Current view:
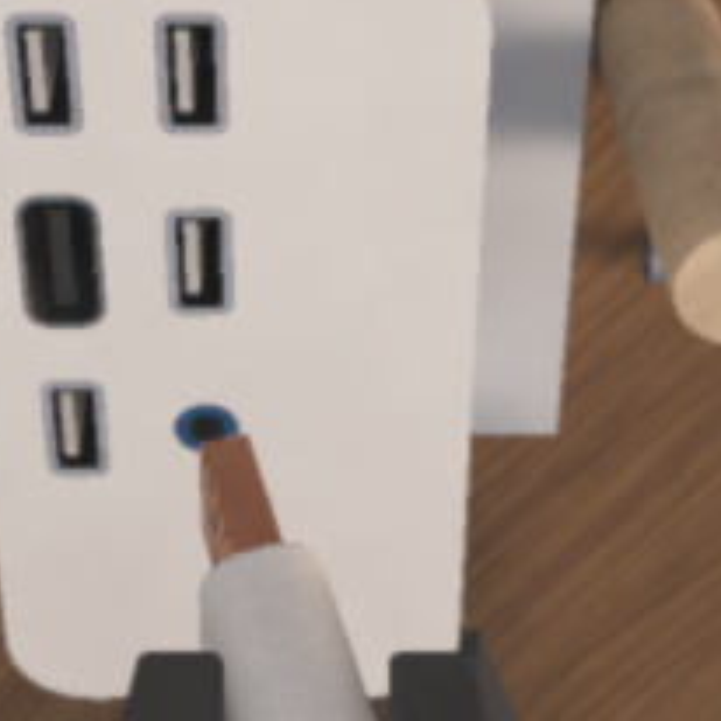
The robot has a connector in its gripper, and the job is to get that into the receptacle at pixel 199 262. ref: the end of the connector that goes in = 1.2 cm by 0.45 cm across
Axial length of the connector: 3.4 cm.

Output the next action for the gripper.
Tilt the connector's rear end 17° to the left and 4° nearer to the camera, pivoting on its leading end. Shift the connector 4 mm to the left and 5 mm further from the camera. Then slide it straight in.
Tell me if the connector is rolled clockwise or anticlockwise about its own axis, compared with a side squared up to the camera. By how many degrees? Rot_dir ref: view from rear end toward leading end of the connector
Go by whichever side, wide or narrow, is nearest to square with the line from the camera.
clockwise, 10°
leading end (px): [224, 482]
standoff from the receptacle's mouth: 36 mm
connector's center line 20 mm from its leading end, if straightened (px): [213, 678]
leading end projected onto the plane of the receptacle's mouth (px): [239, 226]
